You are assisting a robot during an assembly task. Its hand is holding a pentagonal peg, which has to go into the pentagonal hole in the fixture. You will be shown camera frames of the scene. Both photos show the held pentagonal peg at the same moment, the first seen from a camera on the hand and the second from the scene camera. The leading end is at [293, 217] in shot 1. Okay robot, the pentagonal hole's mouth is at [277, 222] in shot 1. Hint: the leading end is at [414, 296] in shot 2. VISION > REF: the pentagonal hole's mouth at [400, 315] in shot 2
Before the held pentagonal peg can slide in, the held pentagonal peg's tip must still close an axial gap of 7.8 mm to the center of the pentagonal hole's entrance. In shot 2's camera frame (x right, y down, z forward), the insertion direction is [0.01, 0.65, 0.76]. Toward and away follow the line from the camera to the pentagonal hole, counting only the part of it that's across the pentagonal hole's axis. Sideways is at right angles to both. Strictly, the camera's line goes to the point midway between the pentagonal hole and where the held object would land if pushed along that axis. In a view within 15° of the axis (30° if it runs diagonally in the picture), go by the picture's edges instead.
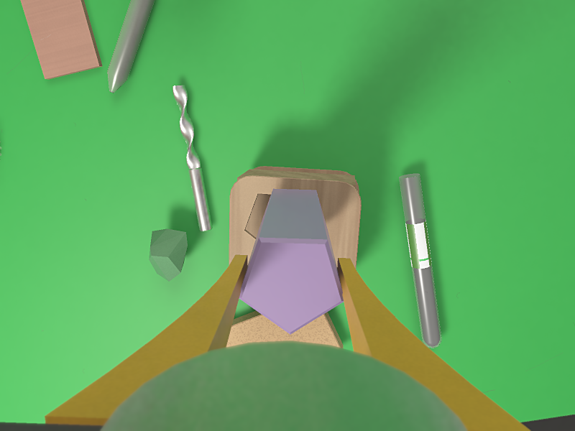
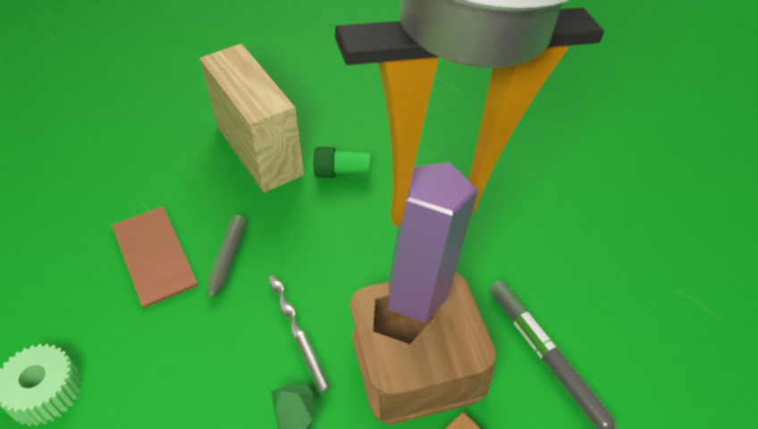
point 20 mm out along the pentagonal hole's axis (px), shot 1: [271, 232]
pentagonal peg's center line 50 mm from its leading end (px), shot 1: [292, 248]
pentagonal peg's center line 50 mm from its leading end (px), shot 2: [427, 237]
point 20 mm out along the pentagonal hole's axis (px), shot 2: [401, 295]
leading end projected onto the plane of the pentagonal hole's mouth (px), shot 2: [414, 304]
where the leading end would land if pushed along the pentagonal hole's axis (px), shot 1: [295, 214]
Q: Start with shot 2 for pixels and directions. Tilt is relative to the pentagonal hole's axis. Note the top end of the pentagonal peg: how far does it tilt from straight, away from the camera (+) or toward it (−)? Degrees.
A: 2°
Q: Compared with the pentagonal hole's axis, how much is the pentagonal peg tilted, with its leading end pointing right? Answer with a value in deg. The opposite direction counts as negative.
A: -5
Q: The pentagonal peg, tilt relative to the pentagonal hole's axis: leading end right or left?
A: left
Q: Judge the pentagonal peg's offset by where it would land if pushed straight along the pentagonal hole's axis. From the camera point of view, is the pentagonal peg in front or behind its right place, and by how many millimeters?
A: Behind, 8.1 mm
